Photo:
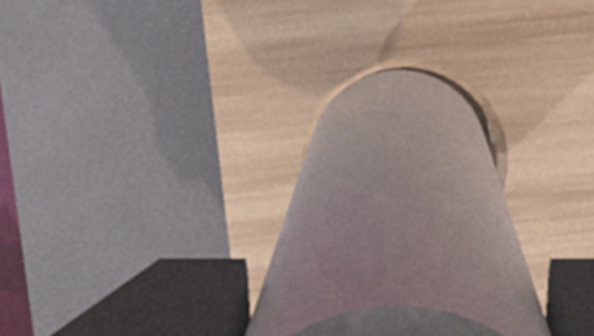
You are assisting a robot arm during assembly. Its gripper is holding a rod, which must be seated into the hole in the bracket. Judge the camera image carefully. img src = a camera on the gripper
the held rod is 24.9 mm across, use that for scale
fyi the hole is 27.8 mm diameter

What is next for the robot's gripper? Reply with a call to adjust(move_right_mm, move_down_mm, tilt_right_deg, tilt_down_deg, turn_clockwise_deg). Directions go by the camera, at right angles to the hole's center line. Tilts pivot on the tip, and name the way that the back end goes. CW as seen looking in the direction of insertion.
adjust(0.9, 2.1, 0, -3, 0)
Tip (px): x=398, y=158
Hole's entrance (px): x=404, y=161
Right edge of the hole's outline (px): x=498, y=161
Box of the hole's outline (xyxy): [311, 67, 498, 252]
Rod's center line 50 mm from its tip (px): x=398, y=254
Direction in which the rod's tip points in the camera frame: [0.00, -0.19, 0.98]
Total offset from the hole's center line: 2.3 mm
